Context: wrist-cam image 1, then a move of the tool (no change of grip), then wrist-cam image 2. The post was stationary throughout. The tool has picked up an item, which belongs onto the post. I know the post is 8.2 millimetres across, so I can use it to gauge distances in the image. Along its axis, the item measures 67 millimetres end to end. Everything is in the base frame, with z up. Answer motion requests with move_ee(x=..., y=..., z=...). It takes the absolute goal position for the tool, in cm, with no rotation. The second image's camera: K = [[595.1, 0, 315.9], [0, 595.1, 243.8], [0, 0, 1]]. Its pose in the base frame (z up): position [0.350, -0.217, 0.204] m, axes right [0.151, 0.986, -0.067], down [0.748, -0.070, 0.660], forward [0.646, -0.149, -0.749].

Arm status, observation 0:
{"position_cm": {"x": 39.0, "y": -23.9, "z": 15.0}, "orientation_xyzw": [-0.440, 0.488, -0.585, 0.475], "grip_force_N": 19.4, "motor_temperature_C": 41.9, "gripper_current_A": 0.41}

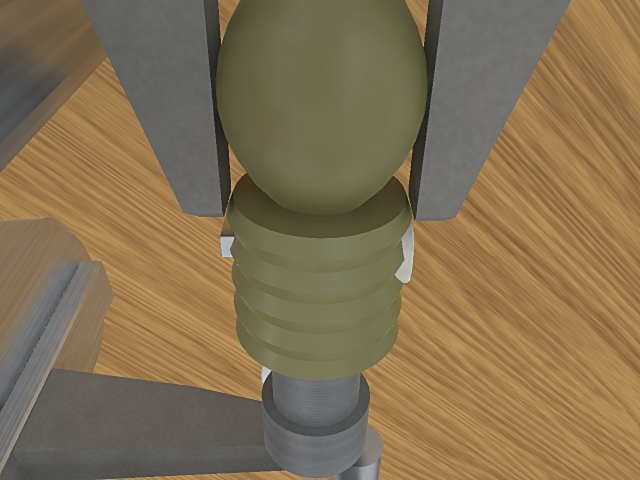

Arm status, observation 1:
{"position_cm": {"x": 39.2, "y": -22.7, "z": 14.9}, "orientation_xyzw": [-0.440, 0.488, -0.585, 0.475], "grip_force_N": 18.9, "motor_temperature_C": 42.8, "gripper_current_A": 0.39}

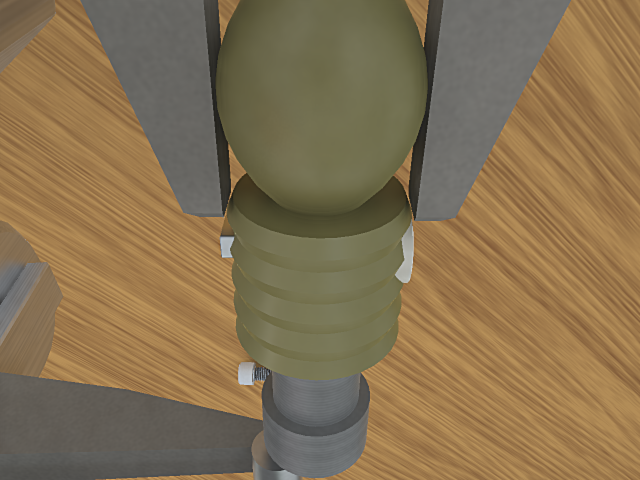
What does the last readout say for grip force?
18.9 N
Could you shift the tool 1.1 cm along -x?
move_ee(x=38.1, y=-22.7, z=14.9)
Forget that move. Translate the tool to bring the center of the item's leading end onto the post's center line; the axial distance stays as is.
move_ee(x=39.1, y=-23.3, z=15.0)
